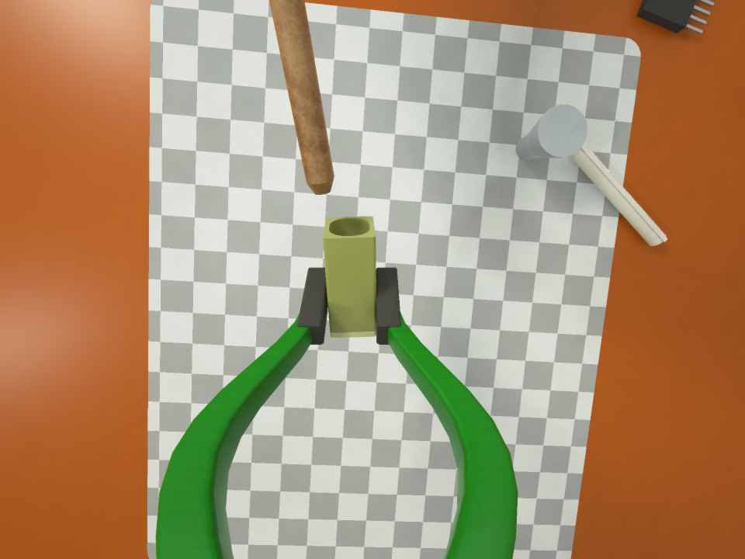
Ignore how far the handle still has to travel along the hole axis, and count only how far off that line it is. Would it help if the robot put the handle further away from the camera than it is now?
No
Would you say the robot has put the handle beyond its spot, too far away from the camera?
Yes
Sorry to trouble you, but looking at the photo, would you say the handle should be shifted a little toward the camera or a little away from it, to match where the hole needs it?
toward
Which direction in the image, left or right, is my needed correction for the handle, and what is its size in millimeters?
Right, 8 mm
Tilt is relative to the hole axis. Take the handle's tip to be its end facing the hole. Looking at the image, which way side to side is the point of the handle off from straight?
Right
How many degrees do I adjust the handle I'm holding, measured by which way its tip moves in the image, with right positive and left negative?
-7°
